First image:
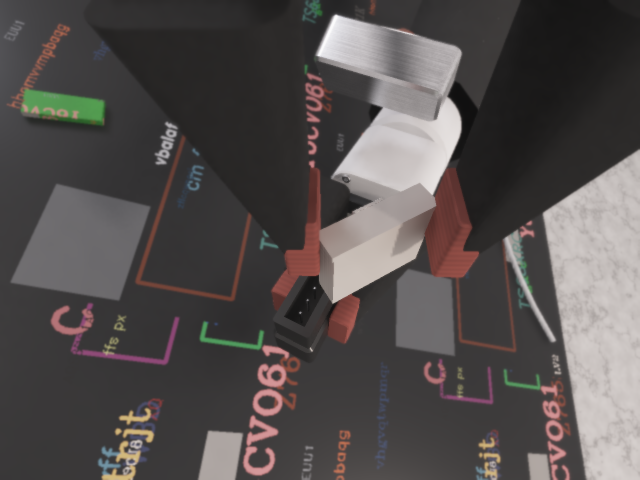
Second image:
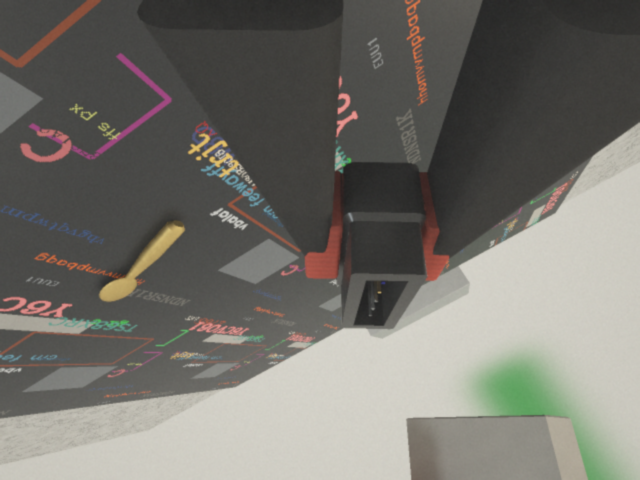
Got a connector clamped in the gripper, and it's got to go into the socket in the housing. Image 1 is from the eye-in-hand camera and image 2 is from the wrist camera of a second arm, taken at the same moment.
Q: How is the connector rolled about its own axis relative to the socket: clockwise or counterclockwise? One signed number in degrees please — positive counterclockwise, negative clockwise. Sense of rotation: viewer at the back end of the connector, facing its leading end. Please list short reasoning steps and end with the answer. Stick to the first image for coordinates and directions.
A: Across its leading end, its midline runs from (325, 293) to (407, 249)
Matched to the socket, that would run from (347, 312) to (386, 234)
So it's rolled about 33° clockwise
So: -33
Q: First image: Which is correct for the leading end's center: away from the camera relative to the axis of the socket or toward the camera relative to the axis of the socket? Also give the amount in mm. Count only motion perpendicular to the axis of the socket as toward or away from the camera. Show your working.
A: The first image: leading end at (368, 270), socket at (314, 286)
The second image: leading end at (476, 417), socket at (376, 306)
Let g be the gap along the axis, d the offset away from the first image's camera, and s the offset to the right in the first image
s ≈ 19.2 mm
In the first image it looks 4.4 mm out along the axis: 0.45 g + 0.88 d - 0.13 s = 4.4
In the second image it looks 23.7 mm out along the axis: 0.95 g - 0.32 d - 0.07 s = 23.7
Solving: g = 24.7 mm, d = -4.8 mm
So: Toward, 4.8 mm
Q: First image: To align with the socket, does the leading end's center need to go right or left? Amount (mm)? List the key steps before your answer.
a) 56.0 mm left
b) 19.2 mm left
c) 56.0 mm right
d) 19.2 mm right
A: Leading end at (368, 270), socket at (314, 286)
Gap along the axis ≈ 24.9 mm
Pushed straight in, it lands at (361, 301)
Its miss has a component of 47.9 px right
Scale that way ≈ 2.5 px/mm
Offset = 47.9 / 2.5 = 19.2 mm
So: b
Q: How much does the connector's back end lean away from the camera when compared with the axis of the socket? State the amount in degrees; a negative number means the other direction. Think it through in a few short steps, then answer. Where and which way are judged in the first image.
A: Leading end at (368, 270)
20 mm back along its center line: (375, 237)
If it were straight, that would be at (375, 237)
The difference has a component of 0.8 px toward the camera
At about 2.83 px/mm, that's 0.8 / 2.83 = 0.3 mm
Its back end leans asin(0.3 / 20) = 1° that way, so its leading end points away from the camera
So: -1
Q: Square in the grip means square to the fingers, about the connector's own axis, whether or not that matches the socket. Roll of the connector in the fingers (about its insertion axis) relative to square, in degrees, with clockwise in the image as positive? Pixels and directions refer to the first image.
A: -31°
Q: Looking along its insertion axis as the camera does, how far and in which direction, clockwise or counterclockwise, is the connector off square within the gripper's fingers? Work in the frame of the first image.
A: It's 31° counterclockwise off square in the fingers.
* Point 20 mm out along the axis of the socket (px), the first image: (313, 261)
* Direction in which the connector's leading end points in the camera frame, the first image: [0.01, 0.55, 0.83]
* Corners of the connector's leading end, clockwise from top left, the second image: (406, 417), (545, 414), (570, 416), (430, 419)
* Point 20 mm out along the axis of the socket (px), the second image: (381, 391)
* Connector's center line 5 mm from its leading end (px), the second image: (481, 444)
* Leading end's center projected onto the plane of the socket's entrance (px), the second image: (456, 305)
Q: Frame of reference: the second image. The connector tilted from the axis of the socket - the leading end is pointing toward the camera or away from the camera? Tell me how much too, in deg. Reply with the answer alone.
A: Toward, 1 deg
